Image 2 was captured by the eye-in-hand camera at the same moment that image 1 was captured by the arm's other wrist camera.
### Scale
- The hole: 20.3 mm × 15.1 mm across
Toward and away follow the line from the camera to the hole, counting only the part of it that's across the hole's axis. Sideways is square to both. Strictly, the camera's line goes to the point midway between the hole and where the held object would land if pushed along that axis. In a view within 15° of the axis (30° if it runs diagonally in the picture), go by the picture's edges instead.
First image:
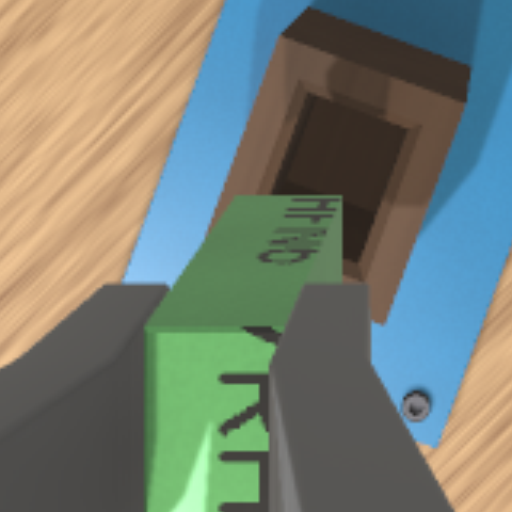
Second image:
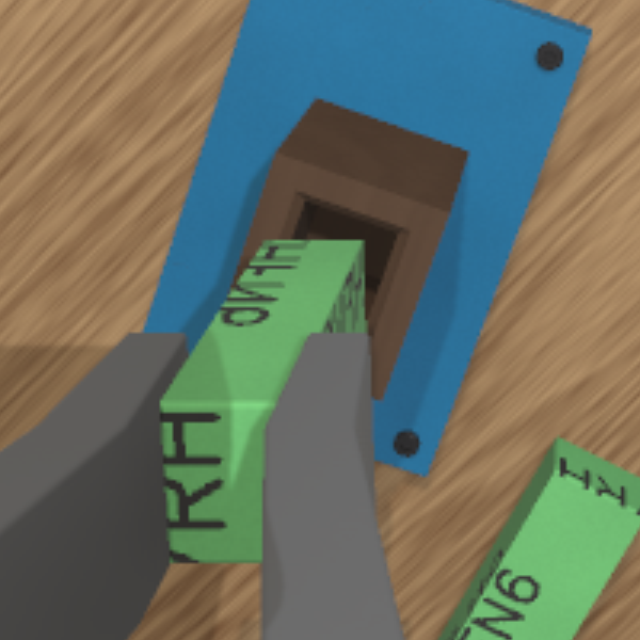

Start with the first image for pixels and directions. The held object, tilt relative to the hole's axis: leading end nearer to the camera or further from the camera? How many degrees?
nearer, 0.5°
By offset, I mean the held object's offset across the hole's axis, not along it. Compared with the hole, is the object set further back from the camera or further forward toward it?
Further back
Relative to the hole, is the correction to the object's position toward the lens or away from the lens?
Toward the lens
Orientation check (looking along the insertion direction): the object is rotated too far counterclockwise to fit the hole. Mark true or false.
True
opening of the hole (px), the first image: x=331, y=180
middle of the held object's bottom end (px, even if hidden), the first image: x=290, y=267
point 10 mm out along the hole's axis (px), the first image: x=323, y=198
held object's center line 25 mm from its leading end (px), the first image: x=257, y=335
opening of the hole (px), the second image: x=329, y=279
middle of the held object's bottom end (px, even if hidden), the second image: x=317, y=302
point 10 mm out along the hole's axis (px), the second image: x=317, y=304
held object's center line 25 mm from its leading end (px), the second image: x=278, y=381
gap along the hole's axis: 22.7 mm
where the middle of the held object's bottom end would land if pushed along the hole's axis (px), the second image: x=345, y=245
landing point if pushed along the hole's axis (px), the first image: x=312, y=220
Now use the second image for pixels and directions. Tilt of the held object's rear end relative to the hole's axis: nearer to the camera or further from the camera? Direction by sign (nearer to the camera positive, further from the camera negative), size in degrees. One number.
0.5
